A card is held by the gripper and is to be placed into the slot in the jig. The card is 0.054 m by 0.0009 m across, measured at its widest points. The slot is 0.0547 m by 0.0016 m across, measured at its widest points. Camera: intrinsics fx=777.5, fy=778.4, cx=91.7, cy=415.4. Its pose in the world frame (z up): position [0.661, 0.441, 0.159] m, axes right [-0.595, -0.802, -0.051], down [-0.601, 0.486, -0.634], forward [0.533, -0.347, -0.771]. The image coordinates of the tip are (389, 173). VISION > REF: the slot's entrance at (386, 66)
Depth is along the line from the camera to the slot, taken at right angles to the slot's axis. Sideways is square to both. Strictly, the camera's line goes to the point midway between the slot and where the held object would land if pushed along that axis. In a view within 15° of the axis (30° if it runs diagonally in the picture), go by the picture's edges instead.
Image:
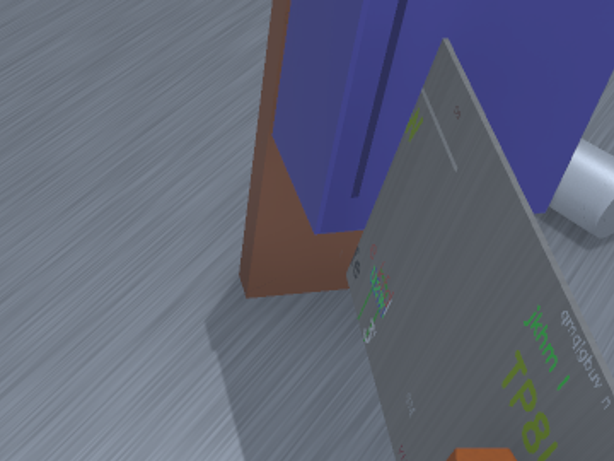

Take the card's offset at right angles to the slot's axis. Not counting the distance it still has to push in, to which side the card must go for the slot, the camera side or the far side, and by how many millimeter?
To the camera side, 17.2 mm.
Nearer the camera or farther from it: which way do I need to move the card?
Nearer the camera.
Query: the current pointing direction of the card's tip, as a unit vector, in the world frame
[0.80, -0.59, 0.09]
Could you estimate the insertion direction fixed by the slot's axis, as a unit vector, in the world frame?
[0.85, -0.53, 0.00]
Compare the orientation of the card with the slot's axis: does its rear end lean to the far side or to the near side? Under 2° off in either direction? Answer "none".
none
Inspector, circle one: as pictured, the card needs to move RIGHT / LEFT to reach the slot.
Right
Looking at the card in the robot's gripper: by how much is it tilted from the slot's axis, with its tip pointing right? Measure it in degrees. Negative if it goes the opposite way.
7
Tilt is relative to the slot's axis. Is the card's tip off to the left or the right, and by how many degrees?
The right, 7°
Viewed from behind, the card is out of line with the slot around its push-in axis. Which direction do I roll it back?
Counterclockwise
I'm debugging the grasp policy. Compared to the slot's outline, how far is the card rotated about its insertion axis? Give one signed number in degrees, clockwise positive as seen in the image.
4°
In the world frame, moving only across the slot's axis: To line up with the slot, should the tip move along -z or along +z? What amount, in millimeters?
+z, 19.0 mm
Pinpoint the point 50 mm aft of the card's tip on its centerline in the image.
(461, 382)
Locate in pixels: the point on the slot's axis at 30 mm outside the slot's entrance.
(450, 160)
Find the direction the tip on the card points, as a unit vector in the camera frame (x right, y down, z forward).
[-0.01, -0.83, 0.56]
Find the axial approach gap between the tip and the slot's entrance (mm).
4.7 mm
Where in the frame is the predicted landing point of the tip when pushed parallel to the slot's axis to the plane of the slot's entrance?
(381, 159)
